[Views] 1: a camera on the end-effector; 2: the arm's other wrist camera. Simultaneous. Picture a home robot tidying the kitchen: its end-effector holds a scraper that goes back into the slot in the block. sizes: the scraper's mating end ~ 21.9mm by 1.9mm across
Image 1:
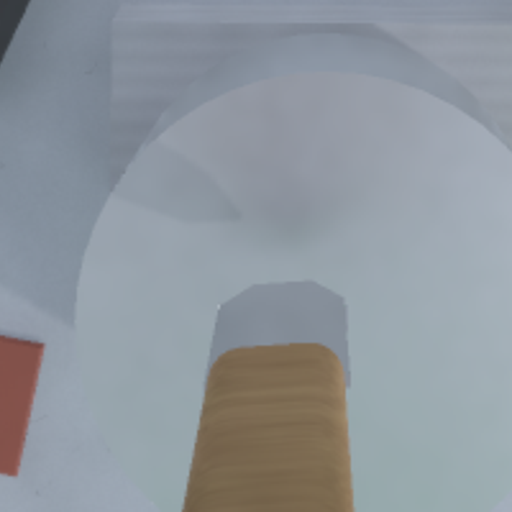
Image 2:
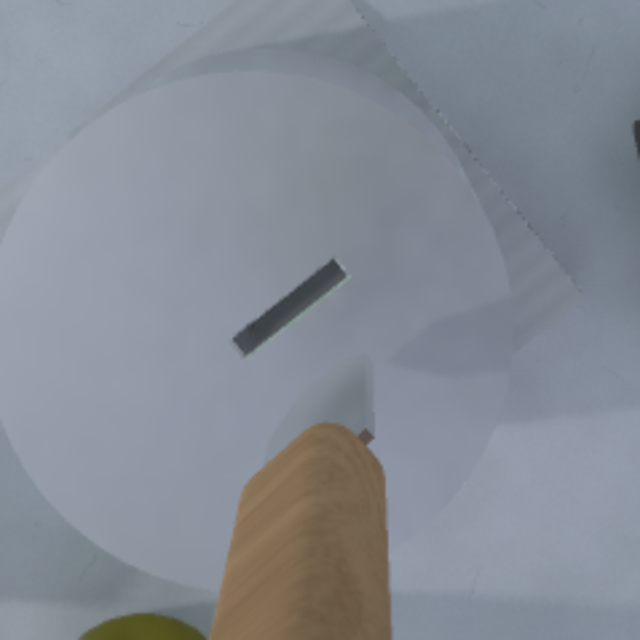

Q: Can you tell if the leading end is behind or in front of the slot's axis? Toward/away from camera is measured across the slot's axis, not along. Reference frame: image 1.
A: In front

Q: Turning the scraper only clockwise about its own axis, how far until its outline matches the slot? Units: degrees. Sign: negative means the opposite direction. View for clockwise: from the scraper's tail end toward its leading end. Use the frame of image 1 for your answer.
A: 3.8

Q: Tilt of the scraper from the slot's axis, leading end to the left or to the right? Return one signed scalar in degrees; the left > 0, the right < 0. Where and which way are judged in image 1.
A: 1.0
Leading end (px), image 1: (283, 285)
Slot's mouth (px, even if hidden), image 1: (282, 317)
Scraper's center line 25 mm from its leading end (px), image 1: (278, 363)
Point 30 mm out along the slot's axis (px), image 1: (274, 416)
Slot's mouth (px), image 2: (289, 308)
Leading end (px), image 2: (322, 377)
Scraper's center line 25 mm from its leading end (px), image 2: (315, 459)
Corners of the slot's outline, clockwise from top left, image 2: (231, 340), (333, 259), (347, 277), (245, 357)
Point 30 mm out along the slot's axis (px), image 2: (276, 387)
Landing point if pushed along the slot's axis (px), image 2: (324, 354)
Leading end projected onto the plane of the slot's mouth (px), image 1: (285, 262)

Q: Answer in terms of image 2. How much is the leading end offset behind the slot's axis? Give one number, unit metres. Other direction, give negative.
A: 0.0079

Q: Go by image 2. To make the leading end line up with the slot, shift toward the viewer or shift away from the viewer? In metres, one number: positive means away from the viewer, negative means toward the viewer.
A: -0.0079
